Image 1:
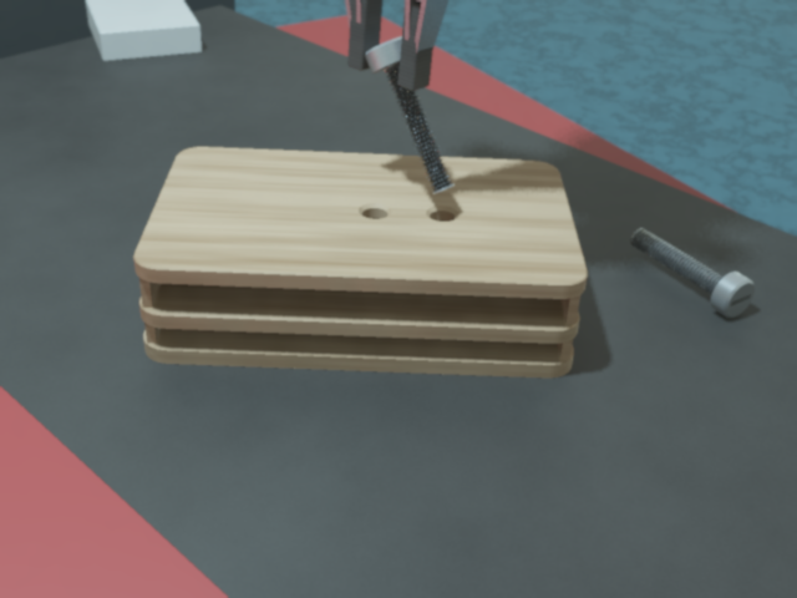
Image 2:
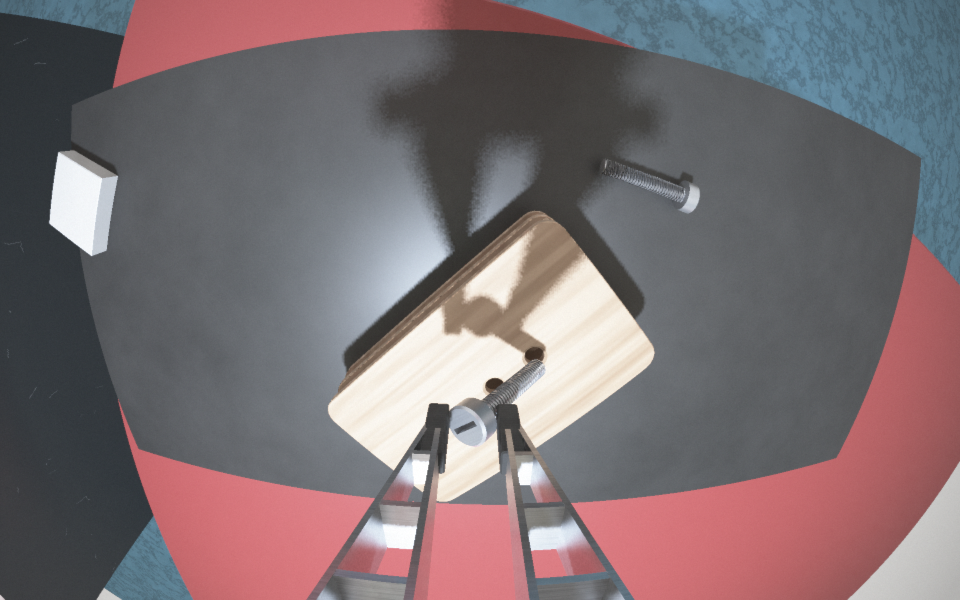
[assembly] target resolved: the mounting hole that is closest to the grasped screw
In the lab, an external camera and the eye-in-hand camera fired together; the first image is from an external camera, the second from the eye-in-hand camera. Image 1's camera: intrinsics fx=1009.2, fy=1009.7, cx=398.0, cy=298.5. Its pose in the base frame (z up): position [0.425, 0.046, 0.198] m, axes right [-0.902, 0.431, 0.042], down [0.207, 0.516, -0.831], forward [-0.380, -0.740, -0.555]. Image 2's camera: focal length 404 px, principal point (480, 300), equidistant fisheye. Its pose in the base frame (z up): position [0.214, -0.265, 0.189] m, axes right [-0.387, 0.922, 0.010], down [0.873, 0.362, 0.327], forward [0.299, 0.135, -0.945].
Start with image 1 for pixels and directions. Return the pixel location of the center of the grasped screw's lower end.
(443, 190)

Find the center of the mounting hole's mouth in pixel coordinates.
(442, 213)

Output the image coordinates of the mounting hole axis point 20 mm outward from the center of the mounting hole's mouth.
(446, 159)

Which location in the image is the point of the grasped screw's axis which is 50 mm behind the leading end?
(386, 45)

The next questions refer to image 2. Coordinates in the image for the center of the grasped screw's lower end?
(537, 367)

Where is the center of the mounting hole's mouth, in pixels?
(534, 357)

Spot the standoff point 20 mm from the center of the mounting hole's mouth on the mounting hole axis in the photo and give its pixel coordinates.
(541, 380)

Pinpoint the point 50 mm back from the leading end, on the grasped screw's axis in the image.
(465, 427)

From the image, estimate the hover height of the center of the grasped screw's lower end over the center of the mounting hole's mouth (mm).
9 mm

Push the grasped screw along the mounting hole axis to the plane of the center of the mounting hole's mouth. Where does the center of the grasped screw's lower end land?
(534, 357)

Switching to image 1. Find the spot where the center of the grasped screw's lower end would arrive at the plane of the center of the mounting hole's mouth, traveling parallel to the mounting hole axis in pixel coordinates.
(442, 214)

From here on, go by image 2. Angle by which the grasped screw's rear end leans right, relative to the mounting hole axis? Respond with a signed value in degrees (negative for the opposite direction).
-32.6

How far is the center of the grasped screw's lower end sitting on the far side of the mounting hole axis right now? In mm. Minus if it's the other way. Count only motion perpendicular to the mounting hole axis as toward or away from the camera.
0

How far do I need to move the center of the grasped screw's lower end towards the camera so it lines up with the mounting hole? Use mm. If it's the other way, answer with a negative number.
0

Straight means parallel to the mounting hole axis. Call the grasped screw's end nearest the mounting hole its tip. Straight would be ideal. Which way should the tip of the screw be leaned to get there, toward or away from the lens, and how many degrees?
Toward the lens, 13.2°

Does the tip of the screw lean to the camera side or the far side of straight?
It leans to the far side, by 13.2°.

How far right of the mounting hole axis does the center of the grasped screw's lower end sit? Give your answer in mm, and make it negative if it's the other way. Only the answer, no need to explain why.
0
